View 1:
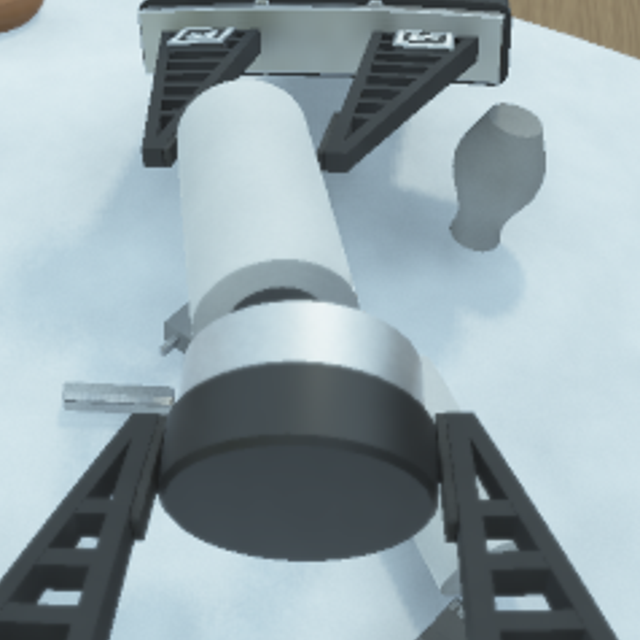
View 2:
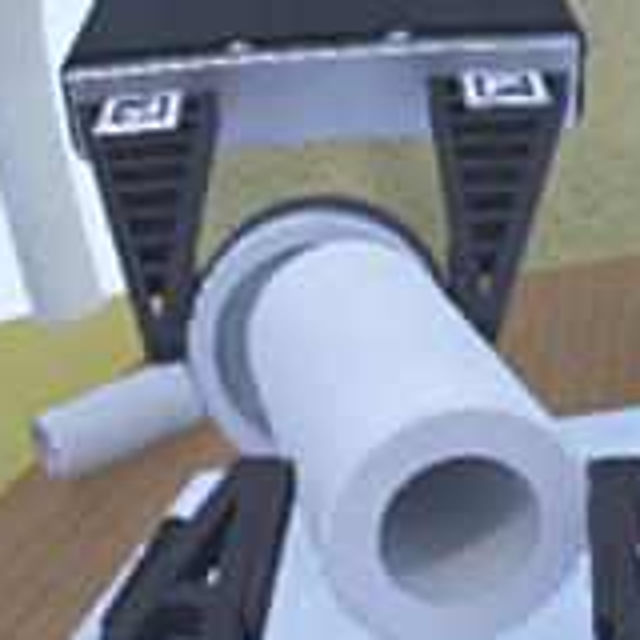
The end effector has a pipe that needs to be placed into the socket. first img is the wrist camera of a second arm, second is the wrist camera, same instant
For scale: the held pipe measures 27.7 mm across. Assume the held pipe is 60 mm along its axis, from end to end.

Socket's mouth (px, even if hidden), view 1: (302, 374)
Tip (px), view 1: (276, 325)
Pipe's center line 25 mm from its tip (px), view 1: (259, 232)
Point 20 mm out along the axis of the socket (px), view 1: (306, 279)
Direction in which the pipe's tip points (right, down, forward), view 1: [0.14, 0.79, -0.59]
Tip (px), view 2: (347, 337)
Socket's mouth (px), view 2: (319, 349)
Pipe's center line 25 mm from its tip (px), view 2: (385, 402)
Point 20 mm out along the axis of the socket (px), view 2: (314, 380)
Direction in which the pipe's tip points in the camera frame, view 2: [-0.24, -0.45, 0.86]
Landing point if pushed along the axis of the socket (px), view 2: (347, 327)
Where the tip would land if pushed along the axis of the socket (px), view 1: (274, 364)

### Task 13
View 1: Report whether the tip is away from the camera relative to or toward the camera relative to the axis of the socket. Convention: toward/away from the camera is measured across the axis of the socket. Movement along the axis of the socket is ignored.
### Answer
Toward

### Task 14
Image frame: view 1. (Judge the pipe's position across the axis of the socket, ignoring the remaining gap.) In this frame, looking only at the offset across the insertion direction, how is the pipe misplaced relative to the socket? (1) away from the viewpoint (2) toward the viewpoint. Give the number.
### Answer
2

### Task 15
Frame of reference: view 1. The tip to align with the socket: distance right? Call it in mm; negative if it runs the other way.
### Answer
4.6

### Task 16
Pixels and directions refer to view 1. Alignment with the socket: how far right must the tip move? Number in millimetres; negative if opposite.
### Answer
4.6

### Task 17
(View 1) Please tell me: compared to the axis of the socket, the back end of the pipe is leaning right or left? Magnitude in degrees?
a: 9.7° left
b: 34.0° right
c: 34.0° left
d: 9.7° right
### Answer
a

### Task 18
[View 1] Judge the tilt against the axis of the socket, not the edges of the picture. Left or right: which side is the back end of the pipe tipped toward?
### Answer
Left

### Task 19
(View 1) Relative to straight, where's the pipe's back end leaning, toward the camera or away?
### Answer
It's leaning away from the camera.

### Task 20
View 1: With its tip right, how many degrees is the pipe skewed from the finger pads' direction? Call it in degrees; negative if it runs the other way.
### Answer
17.9

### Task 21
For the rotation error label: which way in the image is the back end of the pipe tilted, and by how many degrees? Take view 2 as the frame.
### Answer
Right, 11.0°

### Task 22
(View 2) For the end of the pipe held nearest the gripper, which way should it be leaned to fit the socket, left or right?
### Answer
left
